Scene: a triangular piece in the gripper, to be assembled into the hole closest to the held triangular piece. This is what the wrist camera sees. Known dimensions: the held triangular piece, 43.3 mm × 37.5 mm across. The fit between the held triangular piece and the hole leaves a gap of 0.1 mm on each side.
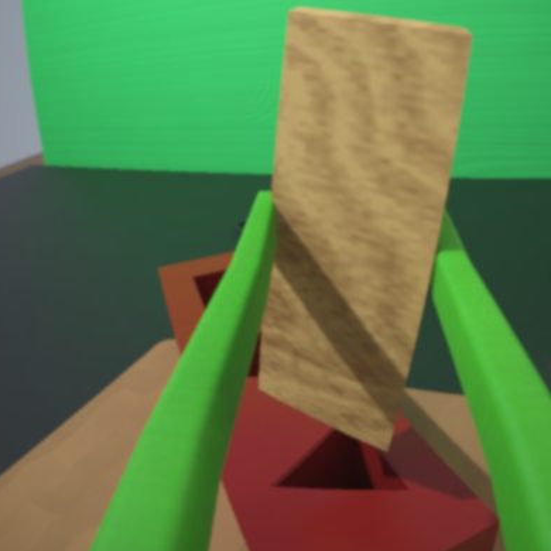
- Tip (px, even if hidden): x=340, y=400
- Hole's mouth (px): x=345, y=460
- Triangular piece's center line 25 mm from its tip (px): x=351, y=336
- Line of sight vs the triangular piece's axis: 47°
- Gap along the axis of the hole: 31.6 mm
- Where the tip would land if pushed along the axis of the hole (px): x=347, y=464

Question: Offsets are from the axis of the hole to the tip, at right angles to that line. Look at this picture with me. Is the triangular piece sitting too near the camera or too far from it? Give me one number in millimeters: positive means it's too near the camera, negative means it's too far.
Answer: +2.2 mm

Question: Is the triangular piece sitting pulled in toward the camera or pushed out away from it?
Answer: Pulled in toward the camera, 2.2 mm.

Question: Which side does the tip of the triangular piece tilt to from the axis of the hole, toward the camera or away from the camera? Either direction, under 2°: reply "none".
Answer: none

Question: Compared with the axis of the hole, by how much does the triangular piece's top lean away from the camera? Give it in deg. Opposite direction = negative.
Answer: -1

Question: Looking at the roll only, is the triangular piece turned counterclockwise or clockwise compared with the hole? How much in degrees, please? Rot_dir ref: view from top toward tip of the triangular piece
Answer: Clockwise, 25°

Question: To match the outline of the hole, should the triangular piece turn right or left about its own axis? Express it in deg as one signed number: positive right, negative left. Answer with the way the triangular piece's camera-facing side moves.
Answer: 25

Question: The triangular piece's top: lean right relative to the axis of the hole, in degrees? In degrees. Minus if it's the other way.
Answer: 11

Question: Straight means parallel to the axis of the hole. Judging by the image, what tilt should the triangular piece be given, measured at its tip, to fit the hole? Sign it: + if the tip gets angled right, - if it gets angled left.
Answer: 11°
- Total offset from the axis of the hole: 2.3 mm
